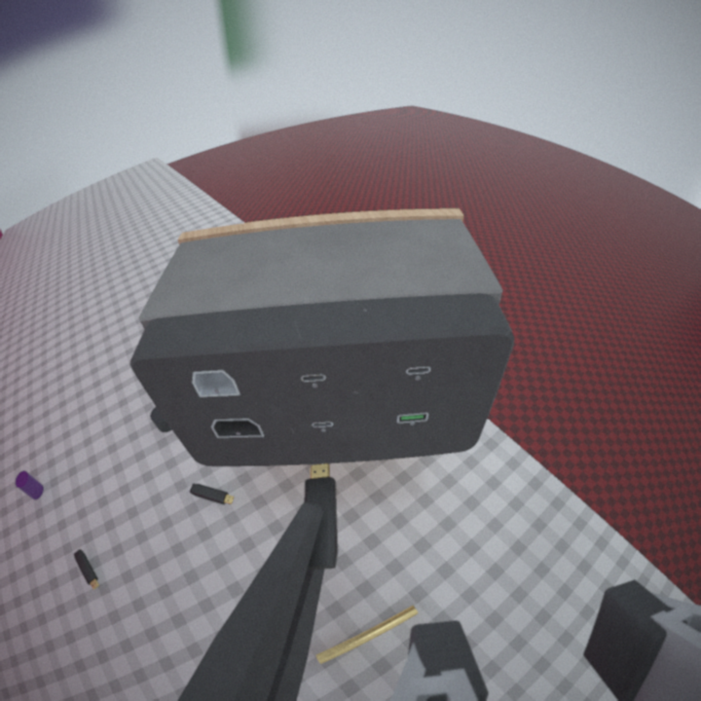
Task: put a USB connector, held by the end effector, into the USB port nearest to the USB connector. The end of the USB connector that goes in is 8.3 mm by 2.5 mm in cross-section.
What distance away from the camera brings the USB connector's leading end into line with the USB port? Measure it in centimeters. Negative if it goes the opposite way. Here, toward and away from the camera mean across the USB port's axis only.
-0.08
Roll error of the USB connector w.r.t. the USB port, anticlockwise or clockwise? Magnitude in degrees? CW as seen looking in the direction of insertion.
Anticlockwise, 9°
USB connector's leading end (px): (320, 465)
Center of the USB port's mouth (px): (322, 424)
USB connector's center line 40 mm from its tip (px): (320, 559)
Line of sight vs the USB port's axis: 56°
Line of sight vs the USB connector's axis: 62°
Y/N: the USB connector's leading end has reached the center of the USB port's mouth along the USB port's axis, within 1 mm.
No
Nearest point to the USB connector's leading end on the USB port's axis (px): (322, 464)
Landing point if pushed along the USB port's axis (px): (320, 425)
